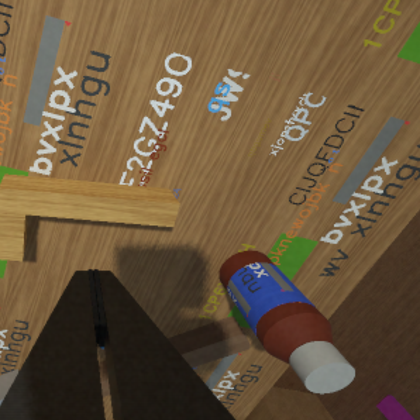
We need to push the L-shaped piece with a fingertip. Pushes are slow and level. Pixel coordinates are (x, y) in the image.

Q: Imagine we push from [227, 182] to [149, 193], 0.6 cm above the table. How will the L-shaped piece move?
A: It slides along with almost no turn.
